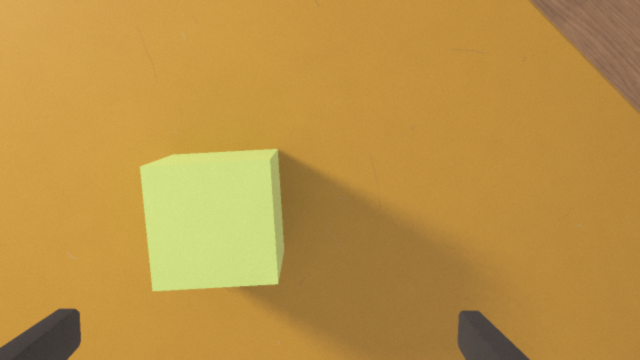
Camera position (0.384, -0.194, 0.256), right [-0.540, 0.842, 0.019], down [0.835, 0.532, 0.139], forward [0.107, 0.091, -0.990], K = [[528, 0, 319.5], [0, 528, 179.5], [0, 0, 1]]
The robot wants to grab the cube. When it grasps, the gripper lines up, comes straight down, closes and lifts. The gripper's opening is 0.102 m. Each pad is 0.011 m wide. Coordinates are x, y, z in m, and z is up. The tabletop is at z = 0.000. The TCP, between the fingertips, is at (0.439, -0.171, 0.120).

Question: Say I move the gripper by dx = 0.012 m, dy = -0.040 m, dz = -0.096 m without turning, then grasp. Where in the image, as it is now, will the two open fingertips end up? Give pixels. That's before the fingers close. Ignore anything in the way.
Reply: (81, 212) and (310, 214)

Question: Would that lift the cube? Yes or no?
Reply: Yes

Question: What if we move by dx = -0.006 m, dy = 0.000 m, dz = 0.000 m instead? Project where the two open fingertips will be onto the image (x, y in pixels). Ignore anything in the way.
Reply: (91, 308) and (470, 310)
